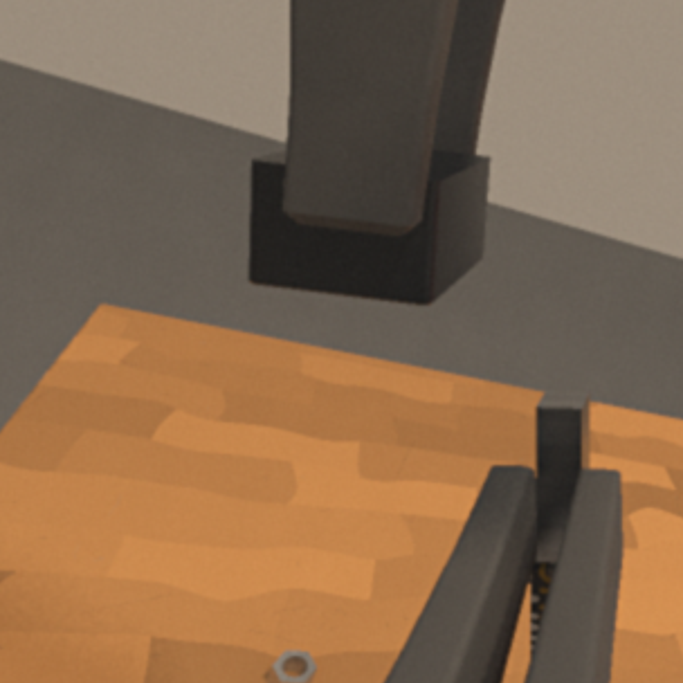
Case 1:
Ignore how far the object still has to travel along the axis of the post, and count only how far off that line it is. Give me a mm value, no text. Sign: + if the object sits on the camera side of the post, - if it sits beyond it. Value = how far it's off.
-9.1
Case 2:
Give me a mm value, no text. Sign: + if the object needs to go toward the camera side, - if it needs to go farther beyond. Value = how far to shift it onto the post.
9.1
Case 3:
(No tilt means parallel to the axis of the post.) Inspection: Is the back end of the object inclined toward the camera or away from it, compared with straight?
The back end is inclined 5° toward the camera.
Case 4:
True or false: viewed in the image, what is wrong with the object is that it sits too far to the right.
False
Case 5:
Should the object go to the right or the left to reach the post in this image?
The right
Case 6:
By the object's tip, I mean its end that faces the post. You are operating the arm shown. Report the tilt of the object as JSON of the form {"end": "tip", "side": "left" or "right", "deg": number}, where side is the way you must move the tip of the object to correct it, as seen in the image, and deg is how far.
{"end": "tip", "side": "right", "deg": 4}
